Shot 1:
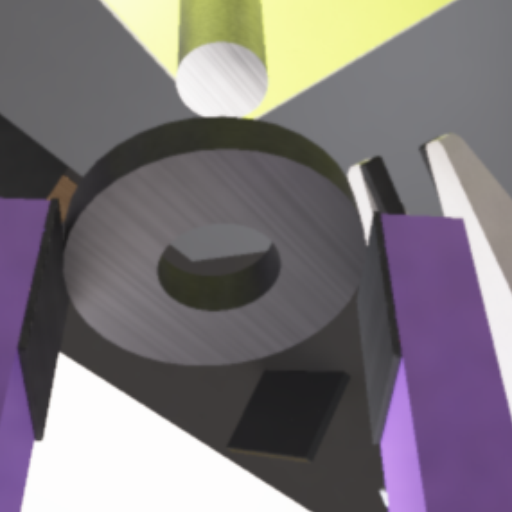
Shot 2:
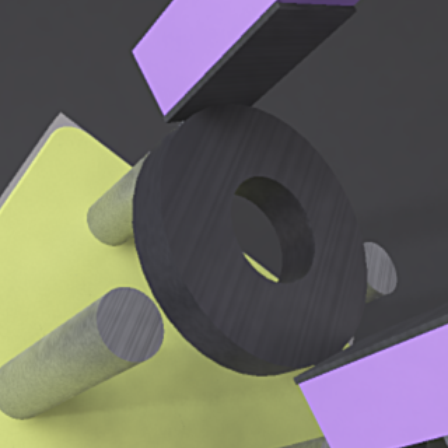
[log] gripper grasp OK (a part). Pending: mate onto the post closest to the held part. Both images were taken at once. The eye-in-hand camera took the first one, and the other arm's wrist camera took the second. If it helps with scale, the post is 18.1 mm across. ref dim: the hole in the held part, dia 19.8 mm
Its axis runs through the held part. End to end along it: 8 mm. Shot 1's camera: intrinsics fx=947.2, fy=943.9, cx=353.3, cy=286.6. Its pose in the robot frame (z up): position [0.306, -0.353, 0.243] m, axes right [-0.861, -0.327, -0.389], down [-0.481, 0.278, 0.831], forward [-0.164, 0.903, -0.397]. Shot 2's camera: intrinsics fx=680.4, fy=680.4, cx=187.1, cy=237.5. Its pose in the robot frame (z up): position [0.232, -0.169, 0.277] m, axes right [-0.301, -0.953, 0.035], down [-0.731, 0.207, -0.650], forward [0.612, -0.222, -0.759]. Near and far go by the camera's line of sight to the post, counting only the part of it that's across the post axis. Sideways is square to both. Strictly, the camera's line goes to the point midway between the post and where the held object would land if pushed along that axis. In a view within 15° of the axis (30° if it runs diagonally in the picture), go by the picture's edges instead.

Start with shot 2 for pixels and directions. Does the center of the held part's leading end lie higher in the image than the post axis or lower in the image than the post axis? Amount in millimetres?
2.0 mm higher
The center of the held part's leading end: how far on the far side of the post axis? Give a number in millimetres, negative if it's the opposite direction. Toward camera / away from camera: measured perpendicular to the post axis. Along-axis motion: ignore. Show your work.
Shot 2: leading end at (242, 244), post at (131, 323)
Shot 1: leading end at (215, 233), post at (222, 82)
Let g be the gap along the axis, d the offset away from shot 2's camera, and s the offset downward in shot 2
s ≈ -2.0 mm
In shot 2 it looks 24.7 mm out along the axis: 0.59 g + 0.81 d + 0.01 s = 24.7
In shot 1 it looks 24.8 mm out along the axis: 0.55 g - 0.83 d - 0.09 s = 24.8
Solving: g = 43.3 mm, d = -1.0 mm
=> -1.0
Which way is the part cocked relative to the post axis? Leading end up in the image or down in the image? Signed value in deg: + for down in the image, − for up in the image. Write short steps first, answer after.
Leading end at (242, 244)
10 mm back along its center line: (280, 225)
If it were straight, that would be at (279, 221)
The difference has a component of 4.1 px down in the image
At about 5.82 px/mm, that's 4.1 / 5.82 = 0.7 mm
Its tail end leans asin(0.7 / 10) = 4° that way, so its leading end points up in the image
=> -4
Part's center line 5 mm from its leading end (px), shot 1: (218, 254)
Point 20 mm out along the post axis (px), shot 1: (224, 143)
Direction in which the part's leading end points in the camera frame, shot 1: [-0.18, -0.71, 0.68]
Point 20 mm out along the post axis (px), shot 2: (180, 294)
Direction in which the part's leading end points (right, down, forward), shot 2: [-0.60, 0.33, 0.73]
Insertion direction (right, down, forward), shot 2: [-0.57, 0.39, 0.72]
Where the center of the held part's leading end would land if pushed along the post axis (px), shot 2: (123, 317)
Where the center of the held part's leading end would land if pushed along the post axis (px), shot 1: (213, 87)
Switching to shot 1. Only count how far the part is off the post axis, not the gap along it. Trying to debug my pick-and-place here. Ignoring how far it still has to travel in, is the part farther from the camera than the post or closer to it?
Farther
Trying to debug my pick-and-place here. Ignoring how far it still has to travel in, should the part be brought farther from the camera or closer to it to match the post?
Closer
